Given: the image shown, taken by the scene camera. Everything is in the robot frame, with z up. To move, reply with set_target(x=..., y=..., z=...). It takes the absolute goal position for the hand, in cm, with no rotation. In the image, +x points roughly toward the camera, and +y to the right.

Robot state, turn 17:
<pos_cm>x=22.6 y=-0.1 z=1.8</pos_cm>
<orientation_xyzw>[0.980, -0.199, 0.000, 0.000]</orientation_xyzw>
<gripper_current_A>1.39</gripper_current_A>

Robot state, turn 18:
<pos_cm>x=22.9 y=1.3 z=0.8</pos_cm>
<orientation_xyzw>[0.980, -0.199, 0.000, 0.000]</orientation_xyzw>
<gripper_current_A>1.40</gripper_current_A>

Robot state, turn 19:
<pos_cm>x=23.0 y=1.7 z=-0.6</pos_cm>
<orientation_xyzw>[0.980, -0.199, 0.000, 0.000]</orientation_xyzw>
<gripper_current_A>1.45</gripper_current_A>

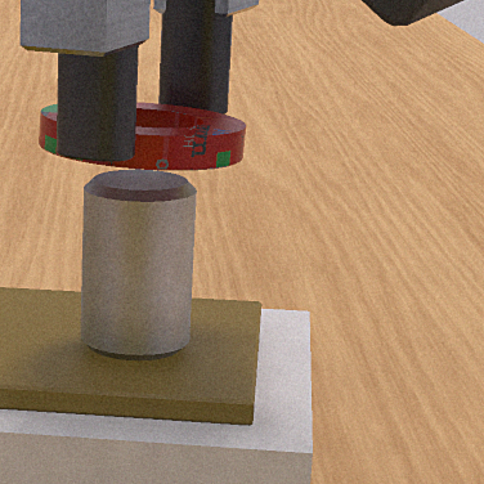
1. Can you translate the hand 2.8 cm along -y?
set_target(x=23.0, y=-1.1, z=-0.6)
